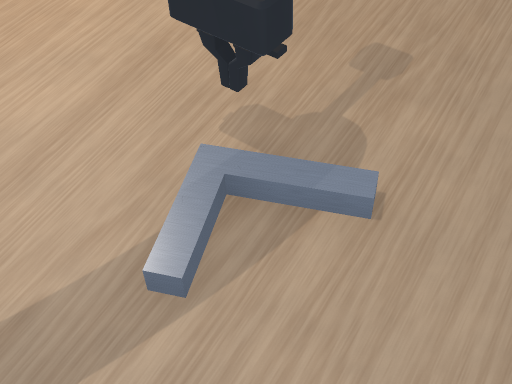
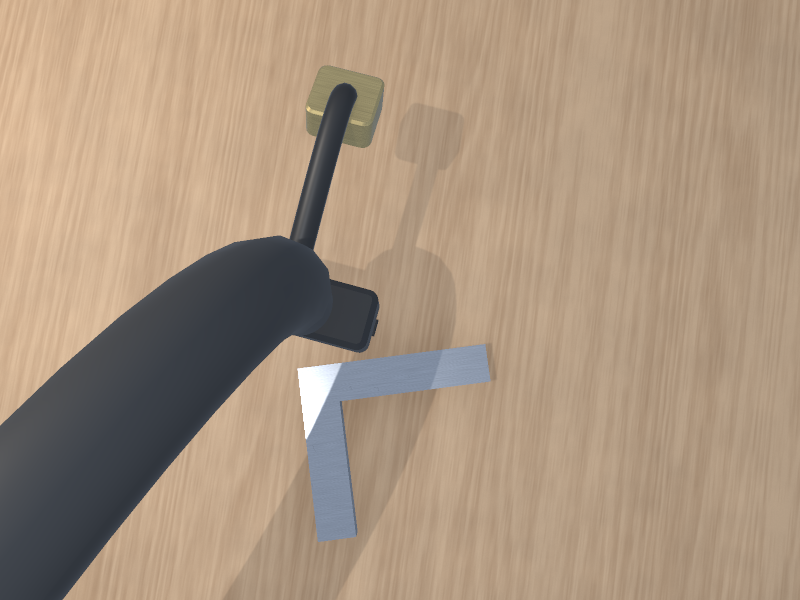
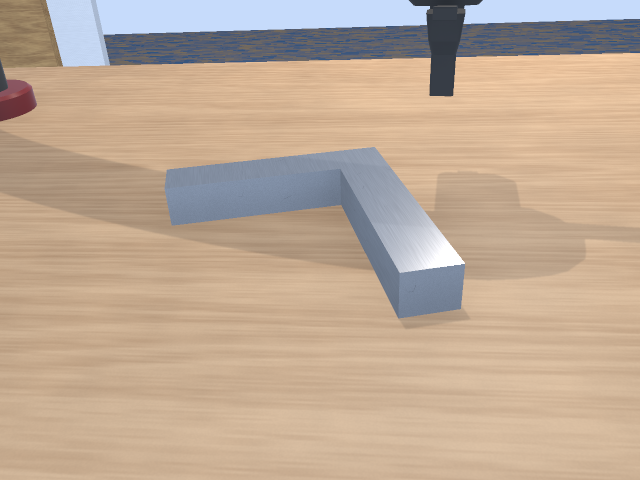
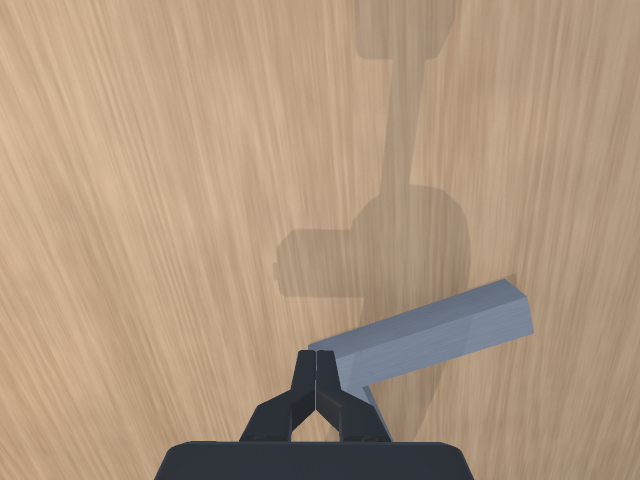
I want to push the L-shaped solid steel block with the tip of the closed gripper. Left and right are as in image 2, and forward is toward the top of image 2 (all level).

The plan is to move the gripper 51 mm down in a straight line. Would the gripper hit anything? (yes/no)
no
